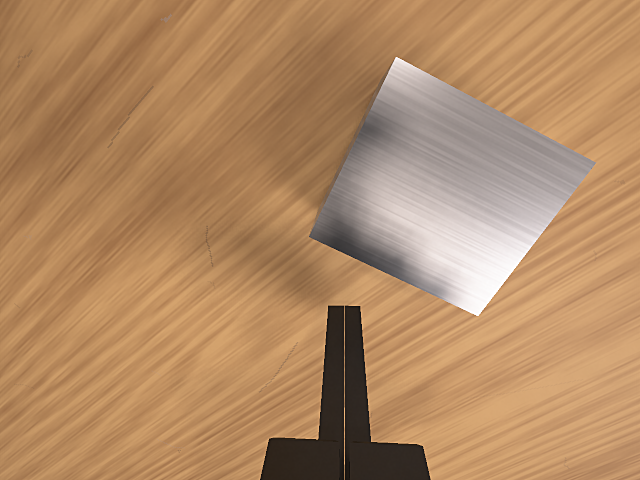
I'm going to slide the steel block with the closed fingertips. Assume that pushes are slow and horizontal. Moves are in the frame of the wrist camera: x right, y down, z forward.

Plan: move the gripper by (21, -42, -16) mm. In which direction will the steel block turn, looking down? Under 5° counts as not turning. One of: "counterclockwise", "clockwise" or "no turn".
no turn

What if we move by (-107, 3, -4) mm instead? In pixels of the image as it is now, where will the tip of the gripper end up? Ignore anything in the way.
(77, 334)

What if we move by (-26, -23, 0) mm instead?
(281, 268)
